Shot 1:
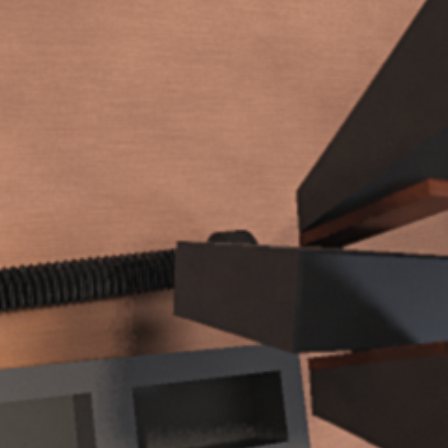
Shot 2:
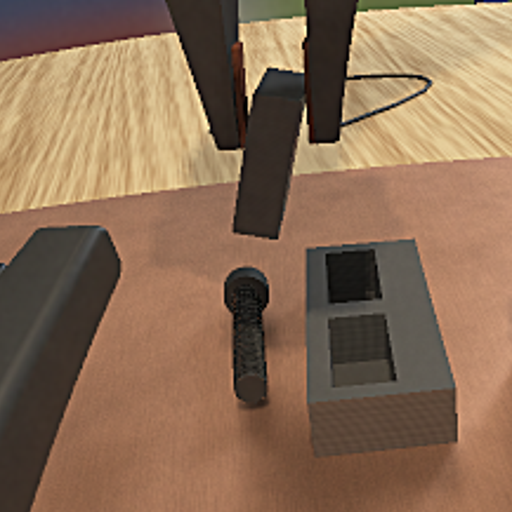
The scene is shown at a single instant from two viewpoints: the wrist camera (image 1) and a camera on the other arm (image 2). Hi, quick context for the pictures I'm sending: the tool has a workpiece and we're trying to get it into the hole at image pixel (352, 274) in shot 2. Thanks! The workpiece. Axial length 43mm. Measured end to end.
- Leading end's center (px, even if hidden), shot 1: [253, 279]
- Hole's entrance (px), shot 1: [214, 415]
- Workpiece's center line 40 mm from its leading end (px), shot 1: [387, 300]
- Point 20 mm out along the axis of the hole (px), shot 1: [257, 416]
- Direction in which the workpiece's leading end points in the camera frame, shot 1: [-0.44, -0.13, 0.89]
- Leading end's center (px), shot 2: [261, 215]
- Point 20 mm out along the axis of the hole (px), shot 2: [347, 217]
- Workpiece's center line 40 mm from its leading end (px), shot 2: [282, 90]
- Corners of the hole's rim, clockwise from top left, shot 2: [325, 253], [374, 249], [382, 299], [327, 304]
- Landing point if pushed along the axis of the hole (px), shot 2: [269, 281]
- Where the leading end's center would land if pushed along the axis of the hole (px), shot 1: [205, 296]
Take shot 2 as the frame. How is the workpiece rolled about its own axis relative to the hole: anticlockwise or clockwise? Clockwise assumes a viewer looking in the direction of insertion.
Clockwise
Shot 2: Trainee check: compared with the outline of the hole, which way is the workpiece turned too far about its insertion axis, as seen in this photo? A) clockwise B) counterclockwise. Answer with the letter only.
A
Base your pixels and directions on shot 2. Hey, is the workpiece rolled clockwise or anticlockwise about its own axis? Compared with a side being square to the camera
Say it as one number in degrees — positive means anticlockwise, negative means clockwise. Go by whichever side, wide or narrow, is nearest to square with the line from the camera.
-3
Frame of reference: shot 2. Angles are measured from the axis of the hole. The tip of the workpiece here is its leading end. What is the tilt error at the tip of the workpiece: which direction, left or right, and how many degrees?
Left, 14°
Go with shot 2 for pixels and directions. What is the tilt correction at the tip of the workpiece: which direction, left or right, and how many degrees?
Right, 14°
